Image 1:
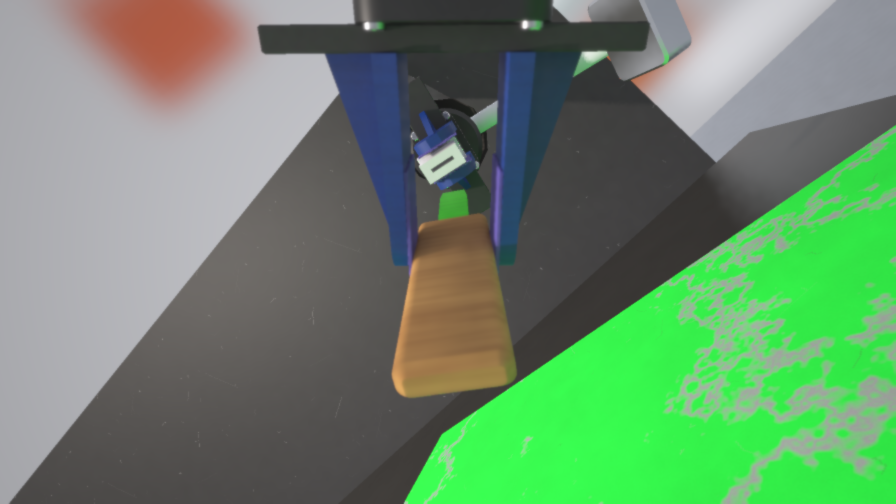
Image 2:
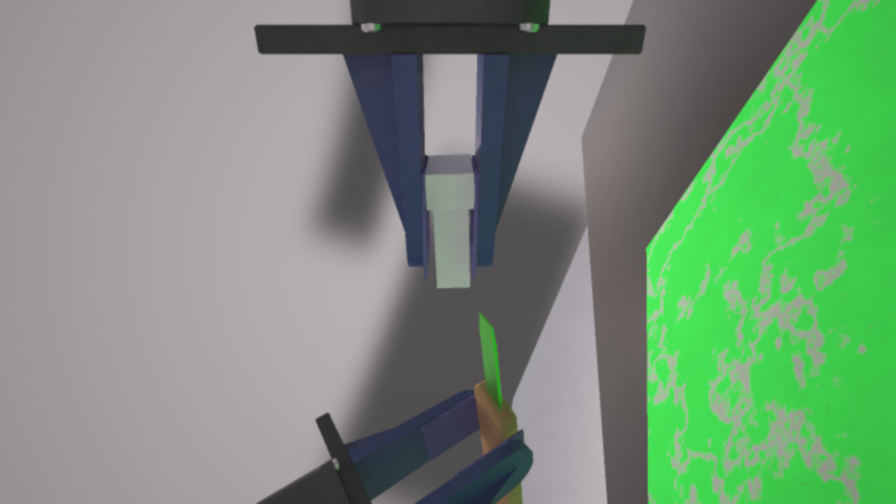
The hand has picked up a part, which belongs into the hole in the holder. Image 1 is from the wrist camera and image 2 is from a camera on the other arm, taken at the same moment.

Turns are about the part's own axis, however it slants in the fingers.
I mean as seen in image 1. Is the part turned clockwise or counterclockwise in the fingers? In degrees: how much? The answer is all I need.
10° counterclockwise
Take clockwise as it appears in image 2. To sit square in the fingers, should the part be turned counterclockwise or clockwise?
counterclockwise
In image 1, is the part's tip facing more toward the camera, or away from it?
away
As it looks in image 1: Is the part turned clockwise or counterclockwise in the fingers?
counterclockwise
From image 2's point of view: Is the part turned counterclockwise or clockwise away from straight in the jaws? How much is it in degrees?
10° clockwise
